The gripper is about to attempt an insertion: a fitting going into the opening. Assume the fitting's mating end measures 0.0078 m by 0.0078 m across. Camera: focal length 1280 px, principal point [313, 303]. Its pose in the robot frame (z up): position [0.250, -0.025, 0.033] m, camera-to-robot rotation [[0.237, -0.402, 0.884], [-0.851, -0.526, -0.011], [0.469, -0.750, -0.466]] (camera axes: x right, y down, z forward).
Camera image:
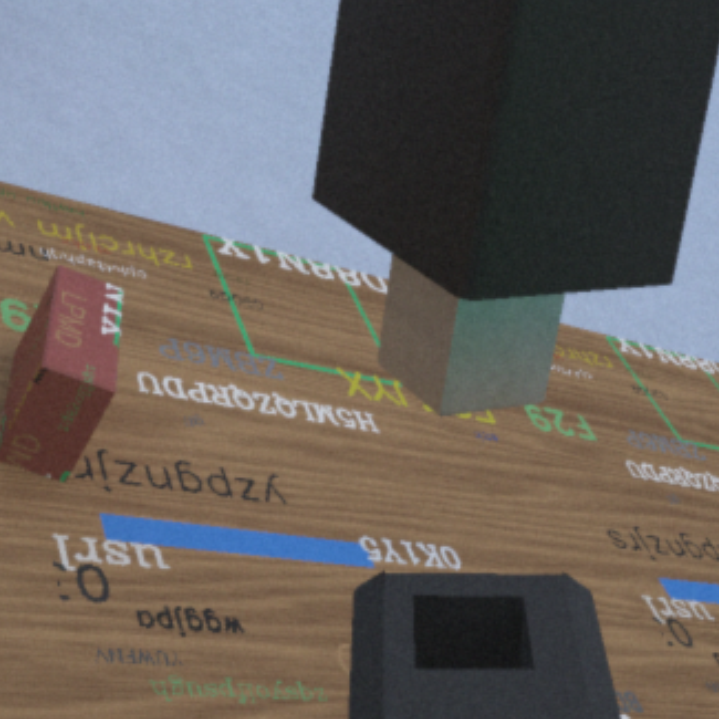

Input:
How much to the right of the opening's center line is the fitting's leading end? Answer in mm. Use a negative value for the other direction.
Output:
-1.1
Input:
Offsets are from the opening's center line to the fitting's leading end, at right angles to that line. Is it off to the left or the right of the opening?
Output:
left
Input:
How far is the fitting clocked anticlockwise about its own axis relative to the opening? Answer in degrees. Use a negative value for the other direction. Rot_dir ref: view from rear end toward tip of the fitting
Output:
30
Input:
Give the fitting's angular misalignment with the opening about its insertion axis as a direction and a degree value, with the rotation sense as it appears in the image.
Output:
anticlockwise 30 deg
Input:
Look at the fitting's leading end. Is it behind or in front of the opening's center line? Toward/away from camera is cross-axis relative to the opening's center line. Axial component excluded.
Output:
In front
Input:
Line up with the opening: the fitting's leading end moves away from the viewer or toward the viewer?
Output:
Away
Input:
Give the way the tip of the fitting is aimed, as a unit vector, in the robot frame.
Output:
[-0.08, -0.40, -0.91]
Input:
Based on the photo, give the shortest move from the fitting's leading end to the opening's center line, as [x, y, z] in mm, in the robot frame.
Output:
[1.0, -0.9, 0.5]
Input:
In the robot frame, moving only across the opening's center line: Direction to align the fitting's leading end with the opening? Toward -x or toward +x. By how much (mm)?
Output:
1.0 mm +x
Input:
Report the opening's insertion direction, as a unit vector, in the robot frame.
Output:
[0.00, -0.51, -0.86]
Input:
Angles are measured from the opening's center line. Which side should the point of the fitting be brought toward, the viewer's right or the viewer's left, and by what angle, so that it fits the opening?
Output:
The viewer's right, 8°
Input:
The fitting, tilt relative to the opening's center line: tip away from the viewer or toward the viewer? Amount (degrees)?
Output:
4 degrees toward
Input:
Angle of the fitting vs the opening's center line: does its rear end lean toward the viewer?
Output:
No
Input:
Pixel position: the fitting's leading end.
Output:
[458, 384]
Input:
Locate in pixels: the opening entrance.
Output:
[471, 631]
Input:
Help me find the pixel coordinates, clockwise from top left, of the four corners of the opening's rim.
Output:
[413, 595], [523, 596], [534, 669], [414, 668]
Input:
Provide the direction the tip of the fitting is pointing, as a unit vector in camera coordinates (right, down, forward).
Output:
[-0.11, 0.93, 0.36]
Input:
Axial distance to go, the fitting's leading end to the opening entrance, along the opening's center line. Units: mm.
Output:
20.1 mm
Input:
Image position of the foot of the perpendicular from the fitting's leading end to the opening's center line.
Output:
[476, 379]
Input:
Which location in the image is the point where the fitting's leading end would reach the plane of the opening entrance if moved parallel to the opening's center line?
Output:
[455, 637]
